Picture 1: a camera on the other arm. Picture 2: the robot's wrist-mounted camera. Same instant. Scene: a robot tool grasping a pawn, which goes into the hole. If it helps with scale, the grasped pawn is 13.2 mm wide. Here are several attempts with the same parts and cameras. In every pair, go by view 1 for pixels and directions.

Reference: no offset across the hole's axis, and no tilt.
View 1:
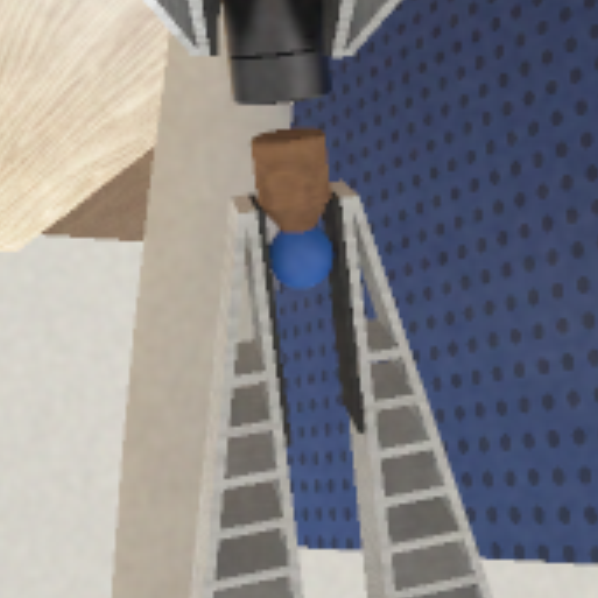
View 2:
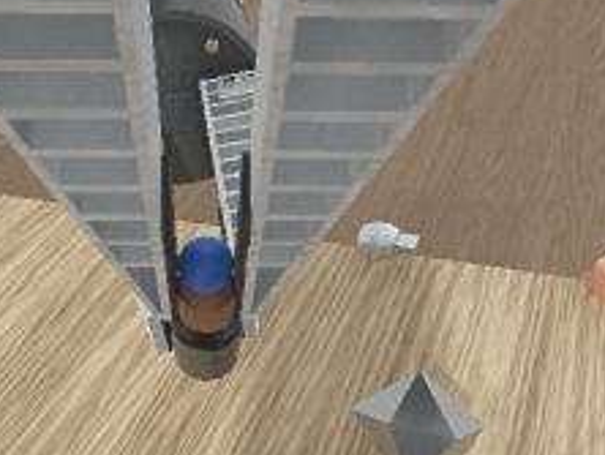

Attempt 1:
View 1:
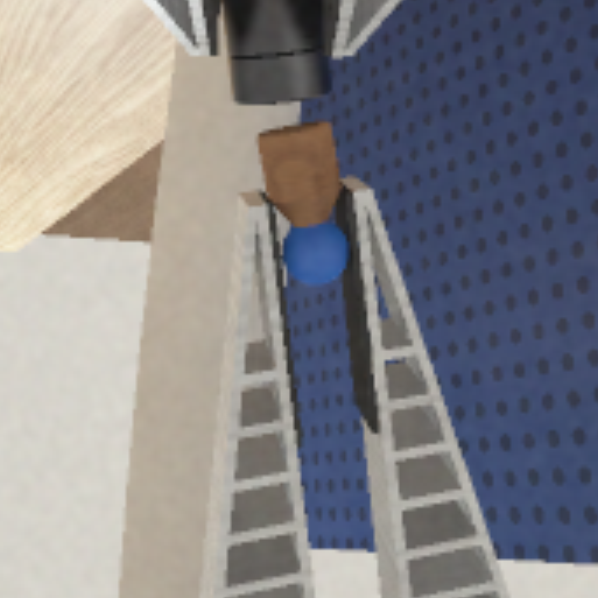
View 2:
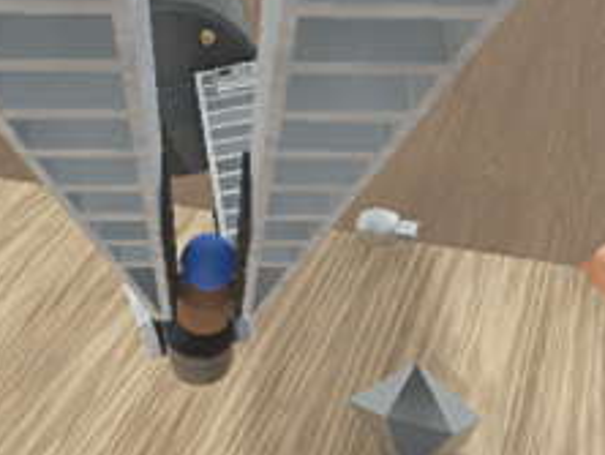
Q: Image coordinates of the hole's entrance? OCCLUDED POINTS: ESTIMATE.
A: (282, 96)

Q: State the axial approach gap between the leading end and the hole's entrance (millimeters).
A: 5.4

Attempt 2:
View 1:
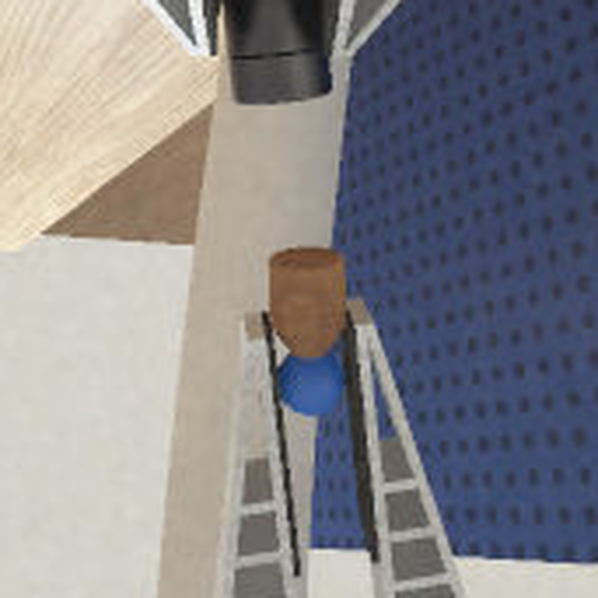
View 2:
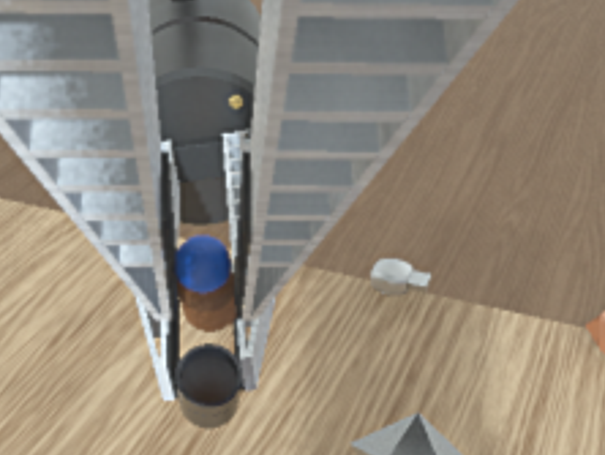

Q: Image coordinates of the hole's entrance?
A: (282, 96)

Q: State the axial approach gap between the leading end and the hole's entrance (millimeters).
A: 27.1
